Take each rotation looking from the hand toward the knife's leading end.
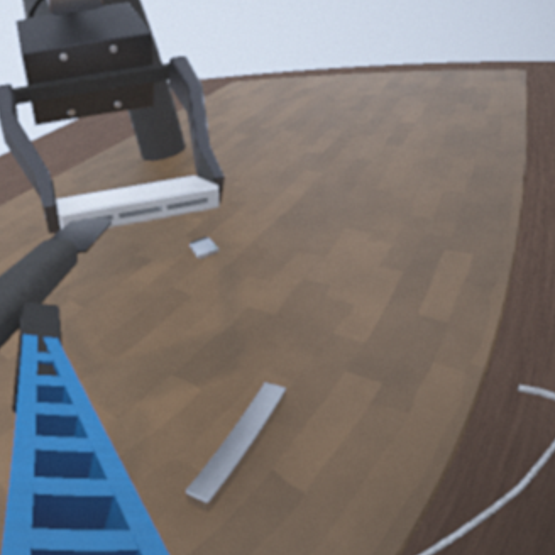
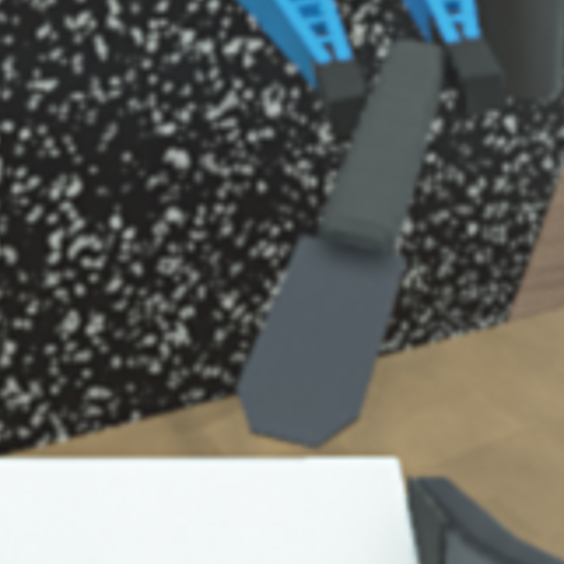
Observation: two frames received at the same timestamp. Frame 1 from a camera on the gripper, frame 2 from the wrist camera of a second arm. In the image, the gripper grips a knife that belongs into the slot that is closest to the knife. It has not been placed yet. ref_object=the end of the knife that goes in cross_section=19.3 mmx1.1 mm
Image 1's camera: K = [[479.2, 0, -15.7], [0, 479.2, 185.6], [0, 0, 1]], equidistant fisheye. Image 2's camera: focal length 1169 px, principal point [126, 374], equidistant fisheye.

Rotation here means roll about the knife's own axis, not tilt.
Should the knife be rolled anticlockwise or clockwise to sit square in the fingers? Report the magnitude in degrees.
12° clockwise
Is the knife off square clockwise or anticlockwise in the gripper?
Anticlockwise
